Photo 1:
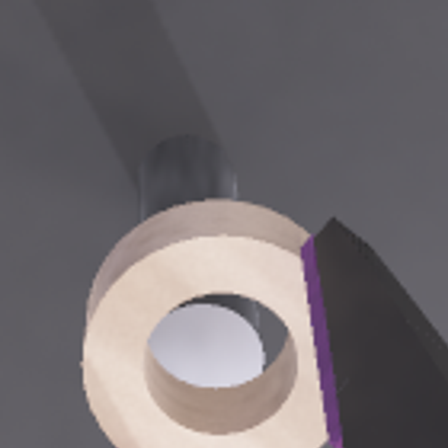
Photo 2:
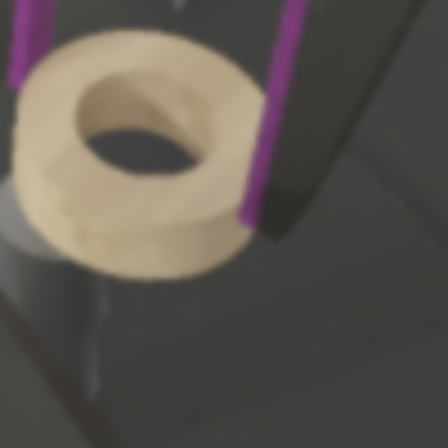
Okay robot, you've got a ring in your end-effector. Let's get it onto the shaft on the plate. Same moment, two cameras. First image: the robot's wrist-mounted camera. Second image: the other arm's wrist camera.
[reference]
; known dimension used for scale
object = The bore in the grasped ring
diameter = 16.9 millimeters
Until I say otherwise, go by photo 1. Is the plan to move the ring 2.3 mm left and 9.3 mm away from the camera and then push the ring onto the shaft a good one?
Yes. It's already straight, so go ahead.
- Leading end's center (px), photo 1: (217, 321)
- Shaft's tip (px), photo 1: (201, 360)
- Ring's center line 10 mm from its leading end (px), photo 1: (220, 362)
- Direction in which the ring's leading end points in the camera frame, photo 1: [-0.03, -0.23, 0.97]
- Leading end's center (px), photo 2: (136, 179)
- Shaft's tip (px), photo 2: (54, 209)
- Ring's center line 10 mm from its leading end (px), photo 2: (145, 125)
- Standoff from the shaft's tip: 7.9 mm
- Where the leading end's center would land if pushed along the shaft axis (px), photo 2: (131, 219)
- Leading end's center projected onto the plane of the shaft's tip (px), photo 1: (213, 289)
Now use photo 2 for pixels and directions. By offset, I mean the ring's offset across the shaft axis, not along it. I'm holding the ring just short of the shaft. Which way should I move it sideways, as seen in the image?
Left.
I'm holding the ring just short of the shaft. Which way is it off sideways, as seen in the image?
Right.
